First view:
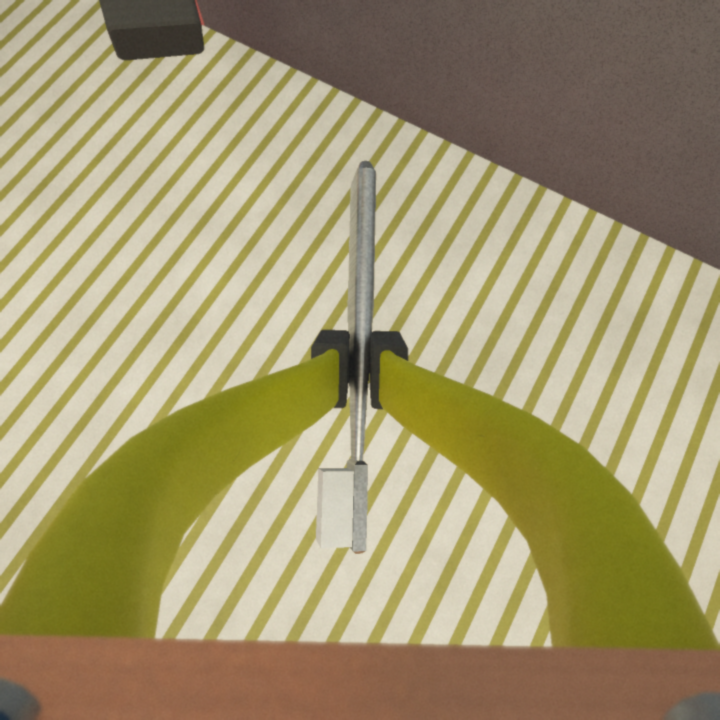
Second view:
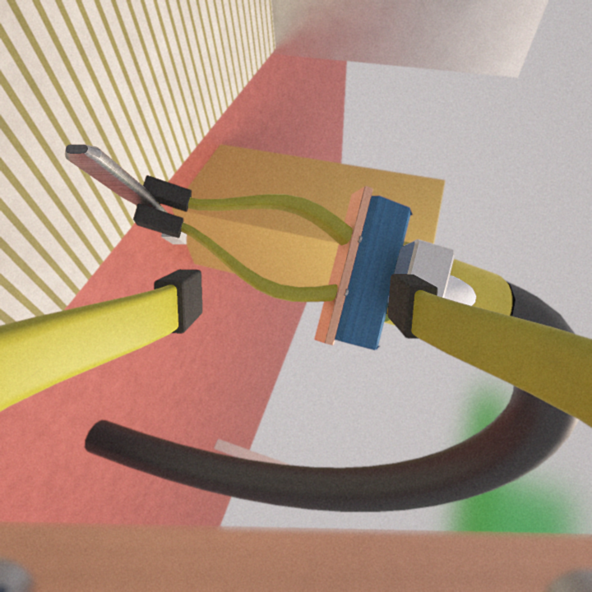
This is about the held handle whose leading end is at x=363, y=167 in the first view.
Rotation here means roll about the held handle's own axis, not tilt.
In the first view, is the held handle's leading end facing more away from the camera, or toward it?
Away
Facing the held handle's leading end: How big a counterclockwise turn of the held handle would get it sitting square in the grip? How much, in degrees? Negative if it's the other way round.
-14
